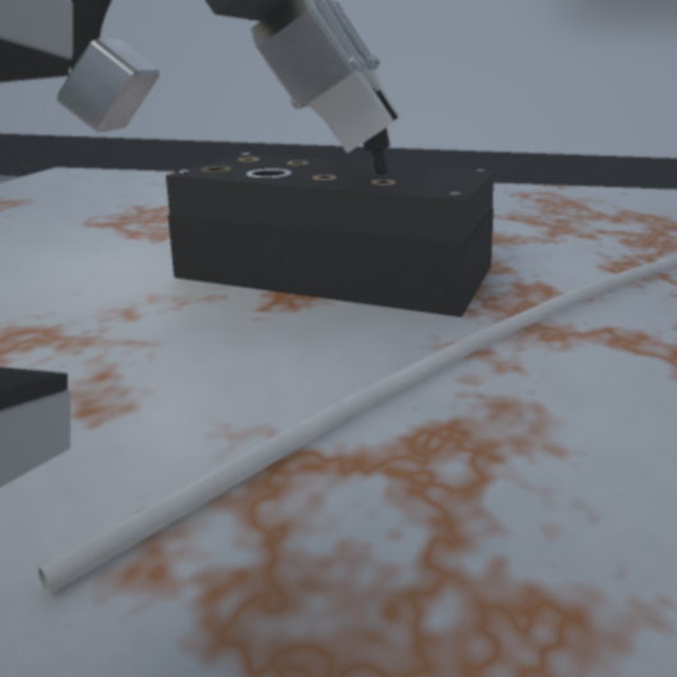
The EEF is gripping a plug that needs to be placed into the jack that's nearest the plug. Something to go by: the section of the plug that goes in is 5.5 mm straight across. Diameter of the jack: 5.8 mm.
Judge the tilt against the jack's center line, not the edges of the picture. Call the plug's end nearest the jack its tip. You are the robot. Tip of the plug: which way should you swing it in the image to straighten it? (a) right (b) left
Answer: b
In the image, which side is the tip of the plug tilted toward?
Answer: Right
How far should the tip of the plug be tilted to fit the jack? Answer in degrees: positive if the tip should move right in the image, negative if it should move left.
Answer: -10.9°
